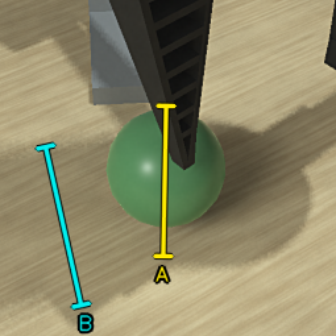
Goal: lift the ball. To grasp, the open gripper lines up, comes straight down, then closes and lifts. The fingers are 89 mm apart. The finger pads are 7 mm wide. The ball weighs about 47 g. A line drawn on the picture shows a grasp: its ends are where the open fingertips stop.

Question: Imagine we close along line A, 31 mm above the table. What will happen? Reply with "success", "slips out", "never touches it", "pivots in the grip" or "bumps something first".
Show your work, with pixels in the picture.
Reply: Open fingertips: (163, 256) and (166, 105)
Way in: clear.
The fingers overlap it by 22 mm from their tips.
Width at the pads: 51 mm
Once gripped, the pads press on it about 10° from head-on.
Weight: about 47 g
Center of mass: (165, 168), 1 mm horizontally from the middle of where it's gripped
The pads can hold that.
Answer: success
